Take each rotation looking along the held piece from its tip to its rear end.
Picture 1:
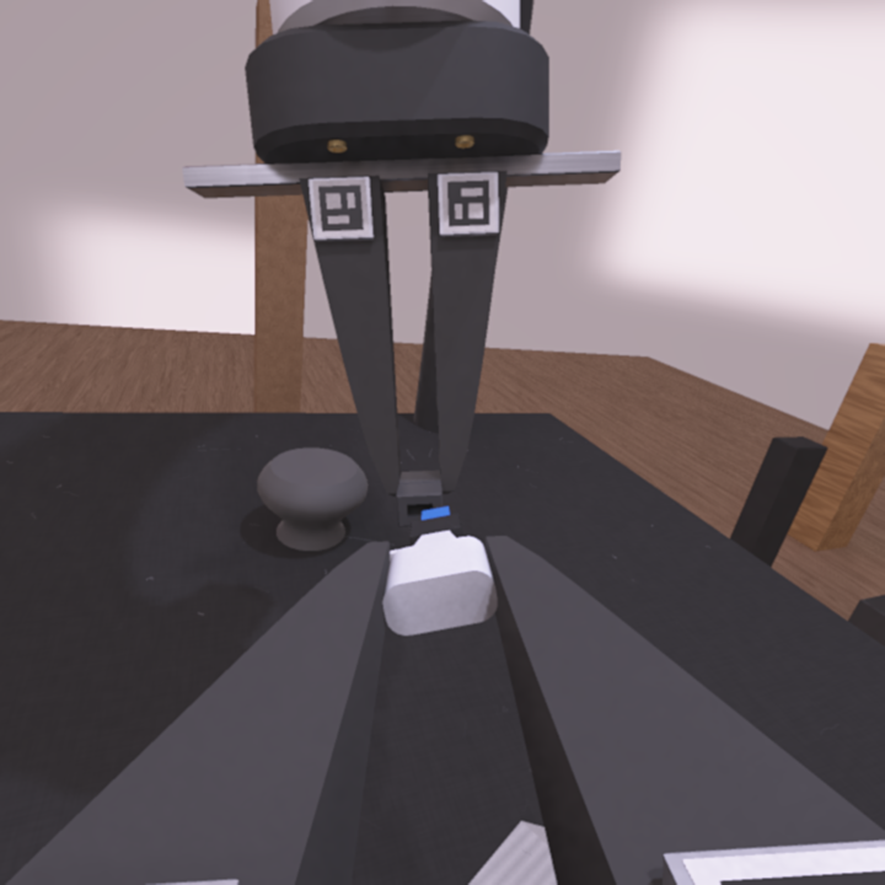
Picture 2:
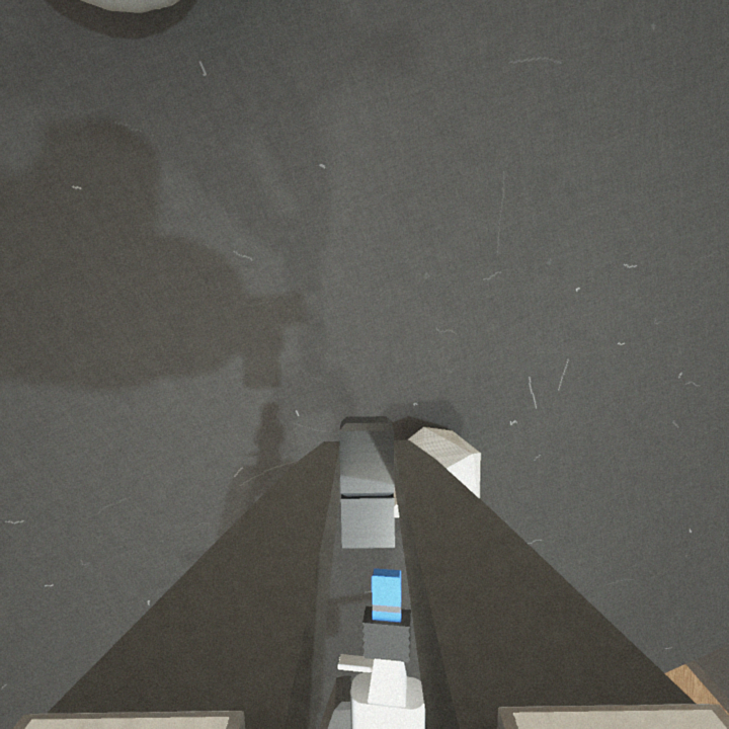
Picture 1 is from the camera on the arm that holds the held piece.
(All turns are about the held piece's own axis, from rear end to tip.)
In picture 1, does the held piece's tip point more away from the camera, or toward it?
away
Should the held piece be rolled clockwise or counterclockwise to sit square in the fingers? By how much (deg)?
8° counterclockwise
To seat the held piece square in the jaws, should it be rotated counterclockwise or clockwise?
counterclockwise
